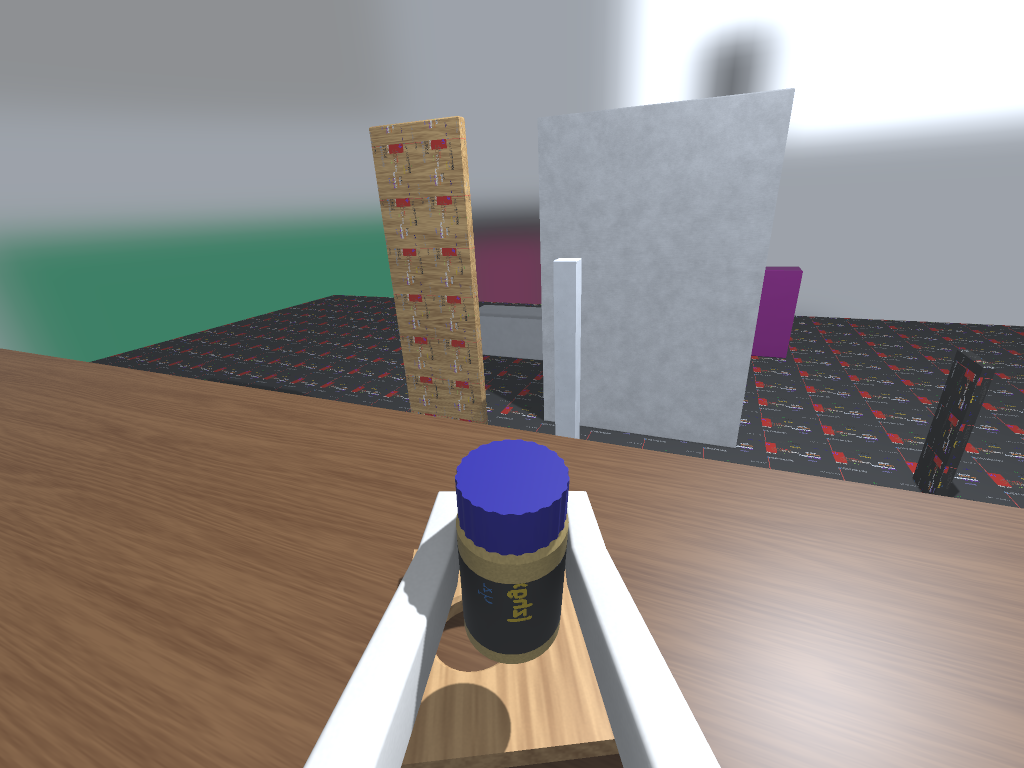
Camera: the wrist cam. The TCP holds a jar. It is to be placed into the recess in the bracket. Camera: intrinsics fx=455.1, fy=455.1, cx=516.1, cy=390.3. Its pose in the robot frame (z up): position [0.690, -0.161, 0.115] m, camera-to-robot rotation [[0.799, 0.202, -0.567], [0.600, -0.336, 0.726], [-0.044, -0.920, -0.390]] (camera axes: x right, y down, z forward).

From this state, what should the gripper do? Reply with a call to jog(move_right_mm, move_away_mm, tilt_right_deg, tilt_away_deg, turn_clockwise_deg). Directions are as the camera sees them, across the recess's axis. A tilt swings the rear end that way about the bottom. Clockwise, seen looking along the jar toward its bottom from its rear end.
jog(-11.8, 17.9, -2, 7, 0)
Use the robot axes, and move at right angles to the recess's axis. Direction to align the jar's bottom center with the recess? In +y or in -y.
+y
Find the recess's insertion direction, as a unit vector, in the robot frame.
[0.00, 0.00, -1.00]
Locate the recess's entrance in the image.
(474, 628)
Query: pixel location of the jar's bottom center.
(512, 619)
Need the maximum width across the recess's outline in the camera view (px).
87
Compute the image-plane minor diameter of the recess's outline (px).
72
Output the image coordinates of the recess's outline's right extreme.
(516, 622)
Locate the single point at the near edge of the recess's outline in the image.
(476, 668)
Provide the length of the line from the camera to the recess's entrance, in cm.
17.4 cm
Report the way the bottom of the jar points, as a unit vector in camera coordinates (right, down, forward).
[-0.01, 0.86, 0.50]
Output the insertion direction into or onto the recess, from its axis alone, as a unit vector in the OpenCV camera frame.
[0.04, 0.92, 0.39]
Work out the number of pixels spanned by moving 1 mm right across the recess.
3.0
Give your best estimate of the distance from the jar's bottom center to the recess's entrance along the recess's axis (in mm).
22.7
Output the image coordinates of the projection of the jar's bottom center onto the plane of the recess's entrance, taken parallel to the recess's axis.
(515, 673)
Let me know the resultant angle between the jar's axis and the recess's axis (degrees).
8
